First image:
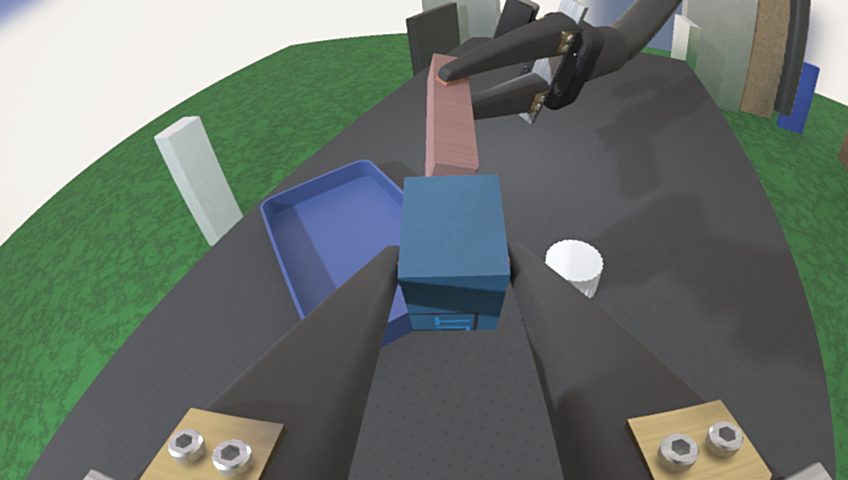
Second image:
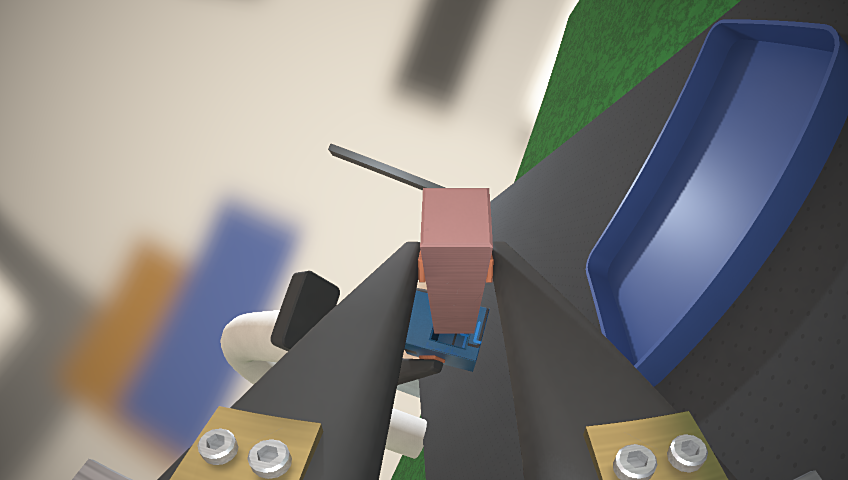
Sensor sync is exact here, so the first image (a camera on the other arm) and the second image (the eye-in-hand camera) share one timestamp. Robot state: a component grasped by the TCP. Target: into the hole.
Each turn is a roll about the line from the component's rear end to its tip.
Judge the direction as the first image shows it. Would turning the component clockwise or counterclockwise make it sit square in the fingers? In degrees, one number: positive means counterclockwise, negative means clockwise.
0.0
